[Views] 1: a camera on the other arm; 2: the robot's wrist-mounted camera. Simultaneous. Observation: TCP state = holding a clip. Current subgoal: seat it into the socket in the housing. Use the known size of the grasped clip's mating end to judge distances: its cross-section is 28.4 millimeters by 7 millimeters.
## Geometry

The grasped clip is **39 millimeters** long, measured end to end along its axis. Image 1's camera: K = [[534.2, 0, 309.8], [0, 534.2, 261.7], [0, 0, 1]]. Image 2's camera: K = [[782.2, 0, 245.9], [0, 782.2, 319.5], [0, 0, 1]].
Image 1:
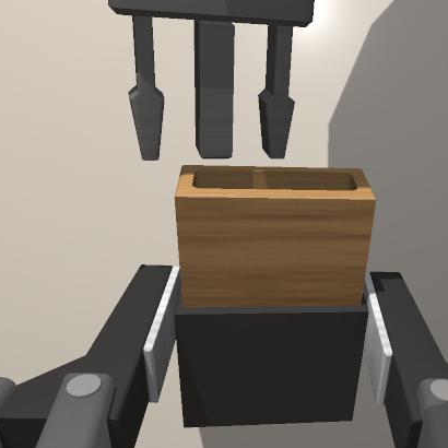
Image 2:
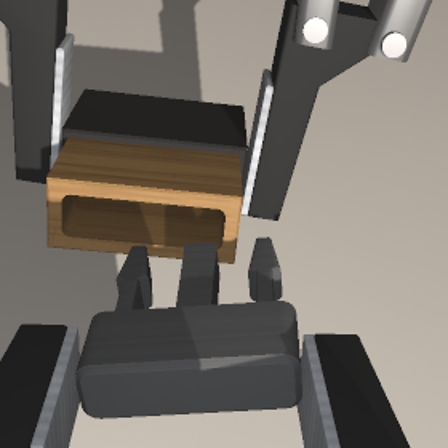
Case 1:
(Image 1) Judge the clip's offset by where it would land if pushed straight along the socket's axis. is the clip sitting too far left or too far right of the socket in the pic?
too far left
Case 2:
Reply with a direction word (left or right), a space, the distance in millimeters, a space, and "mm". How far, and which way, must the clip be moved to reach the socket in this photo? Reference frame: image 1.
right 11 mm
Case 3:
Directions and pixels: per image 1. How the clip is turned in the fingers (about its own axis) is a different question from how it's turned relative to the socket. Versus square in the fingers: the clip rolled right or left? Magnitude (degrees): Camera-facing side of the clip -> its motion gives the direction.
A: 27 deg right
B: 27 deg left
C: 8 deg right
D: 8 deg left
C
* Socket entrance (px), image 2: (143, 223)
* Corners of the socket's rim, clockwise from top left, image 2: (61, 193), (226, 209), (221, 251), (61, 236)
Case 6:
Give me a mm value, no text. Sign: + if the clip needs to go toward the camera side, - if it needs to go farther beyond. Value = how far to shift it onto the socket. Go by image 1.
4
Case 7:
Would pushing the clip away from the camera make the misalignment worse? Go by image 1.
Yes
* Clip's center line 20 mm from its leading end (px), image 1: (213, 37)
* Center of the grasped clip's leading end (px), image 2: (202, 258)
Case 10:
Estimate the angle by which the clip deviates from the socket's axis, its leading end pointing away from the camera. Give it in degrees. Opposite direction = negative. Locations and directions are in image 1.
-4
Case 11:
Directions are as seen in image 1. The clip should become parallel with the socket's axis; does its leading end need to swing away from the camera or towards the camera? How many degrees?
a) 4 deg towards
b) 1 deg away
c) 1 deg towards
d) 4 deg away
d
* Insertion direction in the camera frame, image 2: [-0.03, -0.51, 0.86]
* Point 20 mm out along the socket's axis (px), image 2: (133, 272)
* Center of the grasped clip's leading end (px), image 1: (213, 153)
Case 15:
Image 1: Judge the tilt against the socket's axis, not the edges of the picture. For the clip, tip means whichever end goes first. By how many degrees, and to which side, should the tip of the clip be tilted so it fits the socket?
2° to the right
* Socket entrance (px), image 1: (275, 180)
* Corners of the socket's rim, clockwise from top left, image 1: (194, 169), (351, 172), (359, 190), (191, 188)
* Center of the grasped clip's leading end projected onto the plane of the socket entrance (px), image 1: (214, 169)
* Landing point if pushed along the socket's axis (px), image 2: (203, 251)
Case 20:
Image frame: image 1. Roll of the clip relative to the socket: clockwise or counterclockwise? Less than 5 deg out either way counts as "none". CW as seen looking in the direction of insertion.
Counterclockwise
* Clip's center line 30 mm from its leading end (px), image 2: (192, 355)
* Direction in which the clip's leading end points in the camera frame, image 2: [0.01, -0.56, 0.83]
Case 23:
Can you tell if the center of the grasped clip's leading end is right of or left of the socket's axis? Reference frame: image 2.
Right
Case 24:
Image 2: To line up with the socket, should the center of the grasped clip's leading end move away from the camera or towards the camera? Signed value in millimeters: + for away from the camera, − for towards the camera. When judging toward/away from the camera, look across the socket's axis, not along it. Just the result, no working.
-4
